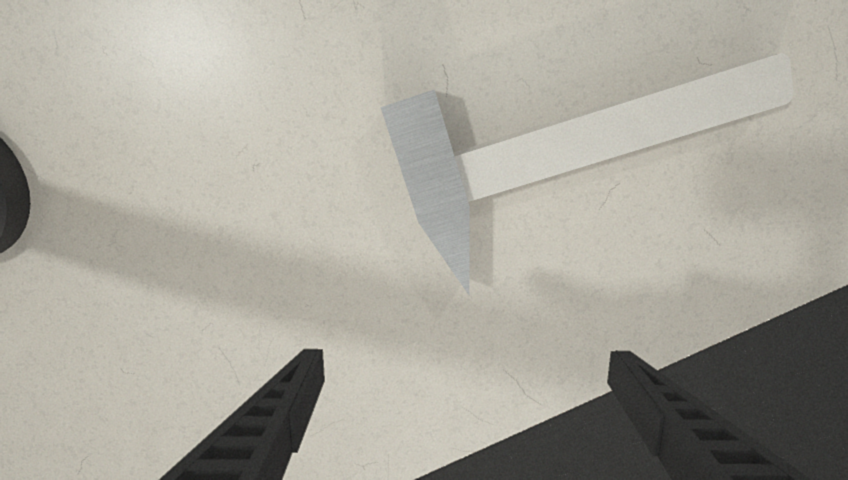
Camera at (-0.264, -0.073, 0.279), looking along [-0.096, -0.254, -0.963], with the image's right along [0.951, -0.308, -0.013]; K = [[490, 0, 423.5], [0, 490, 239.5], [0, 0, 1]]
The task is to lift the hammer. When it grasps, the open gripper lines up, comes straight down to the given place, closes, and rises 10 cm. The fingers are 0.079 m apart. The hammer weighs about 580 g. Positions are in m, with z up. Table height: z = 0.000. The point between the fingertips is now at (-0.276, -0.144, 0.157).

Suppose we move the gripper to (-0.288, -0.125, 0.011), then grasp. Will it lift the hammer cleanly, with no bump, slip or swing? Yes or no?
Yes

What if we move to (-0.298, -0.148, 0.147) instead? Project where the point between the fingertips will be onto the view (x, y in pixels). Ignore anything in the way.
(398, 379)

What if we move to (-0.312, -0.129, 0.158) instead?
(325, 356)
